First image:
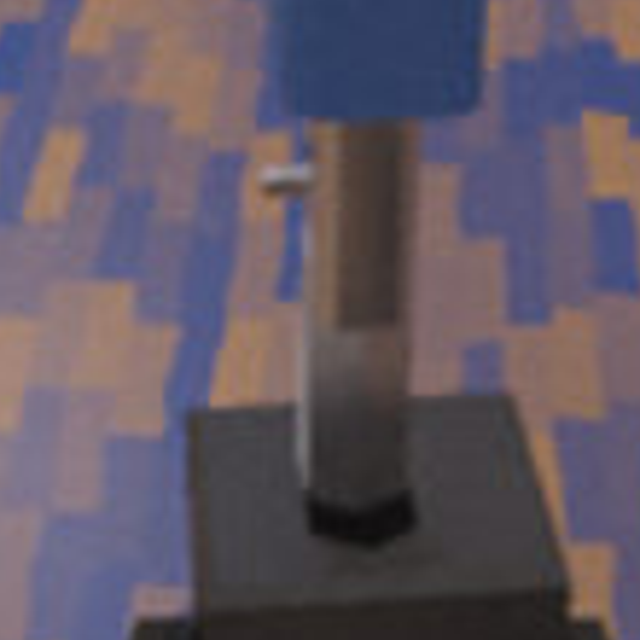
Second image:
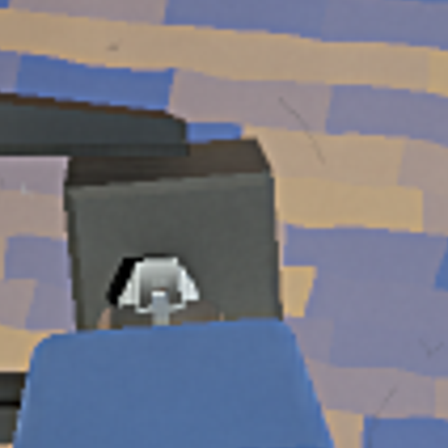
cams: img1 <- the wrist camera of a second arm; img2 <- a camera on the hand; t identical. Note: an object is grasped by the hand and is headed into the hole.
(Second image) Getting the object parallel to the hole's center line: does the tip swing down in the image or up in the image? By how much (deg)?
0.0°
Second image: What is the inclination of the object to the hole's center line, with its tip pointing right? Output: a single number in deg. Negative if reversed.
0.0
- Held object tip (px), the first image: [352, 477]
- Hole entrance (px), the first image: [360, 510]
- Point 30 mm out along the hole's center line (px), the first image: [372, 136]
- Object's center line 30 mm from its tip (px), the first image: [362, 99]
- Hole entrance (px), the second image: [147, 292]
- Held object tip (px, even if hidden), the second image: [159, 291]
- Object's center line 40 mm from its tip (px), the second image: [168, 409]
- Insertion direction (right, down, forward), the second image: [-0.03, -0.19, 0.98]
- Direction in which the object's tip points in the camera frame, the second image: [-0.03, -0.19, 0.98]
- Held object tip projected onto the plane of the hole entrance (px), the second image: [159, 287]
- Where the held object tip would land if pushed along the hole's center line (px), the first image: [351, 498]
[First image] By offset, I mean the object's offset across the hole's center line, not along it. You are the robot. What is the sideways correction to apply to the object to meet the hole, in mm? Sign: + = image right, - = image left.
+0.7 mm
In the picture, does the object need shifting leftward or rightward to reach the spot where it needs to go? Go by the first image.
It needs shifting rightward.
